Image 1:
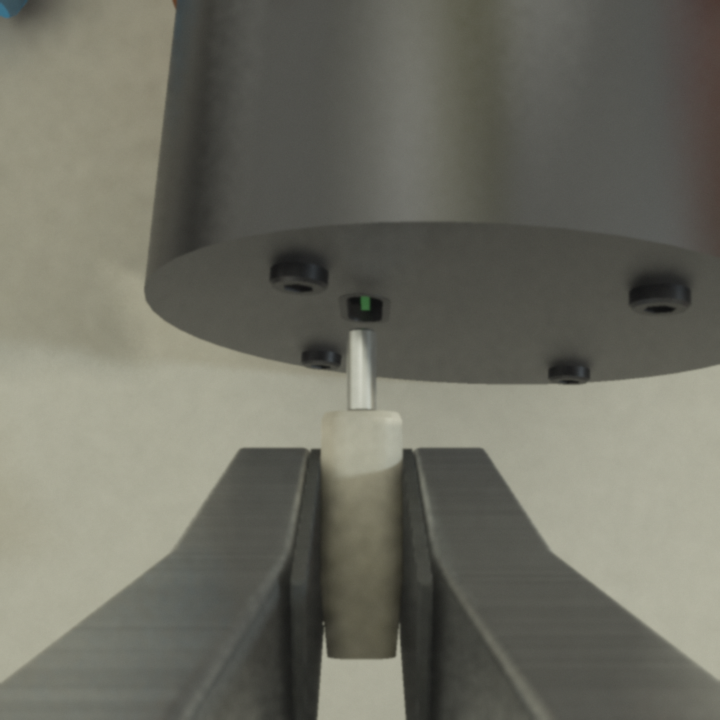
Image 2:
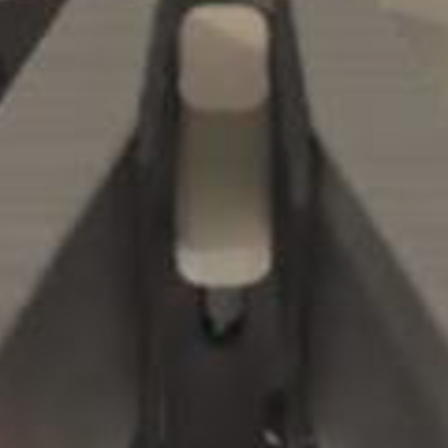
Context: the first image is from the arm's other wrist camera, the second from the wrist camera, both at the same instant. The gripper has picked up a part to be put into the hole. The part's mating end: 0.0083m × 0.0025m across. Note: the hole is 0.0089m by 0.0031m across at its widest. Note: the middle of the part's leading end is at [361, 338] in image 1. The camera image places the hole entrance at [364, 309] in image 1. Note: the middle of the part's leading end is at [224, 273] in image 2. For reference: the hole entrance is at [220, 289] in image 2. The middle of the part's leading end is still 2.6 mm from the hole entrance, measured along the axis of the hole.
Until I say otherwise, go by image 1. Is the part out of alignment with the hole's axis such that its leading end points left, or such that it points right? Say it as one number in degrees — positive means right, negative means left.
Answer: -4
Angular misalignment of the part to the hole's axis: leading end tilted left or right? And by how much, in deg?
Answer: 4° left
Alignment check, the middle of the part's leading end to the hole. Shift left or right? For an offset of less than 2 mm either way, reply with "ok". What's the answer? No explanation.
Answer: ok
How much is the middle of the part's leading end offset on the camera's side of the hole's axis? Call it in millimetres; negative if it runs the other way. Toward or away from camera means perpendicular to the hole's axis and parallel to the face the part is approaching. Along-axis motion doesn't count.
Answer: 0.1
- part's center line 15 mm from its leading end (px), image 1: [361, 513]
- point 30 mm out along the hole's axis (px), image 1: [341, 668]
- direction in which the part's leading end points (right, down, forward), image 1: [0.00, -0.98, 0.19]
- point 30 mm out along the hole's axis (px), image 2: [250, 40]
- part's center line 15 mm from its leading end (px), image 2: [224, 160]
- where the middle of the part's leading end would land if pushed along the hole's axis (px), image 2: [221, 291]
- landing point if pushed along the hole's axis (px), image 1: [363, 308]
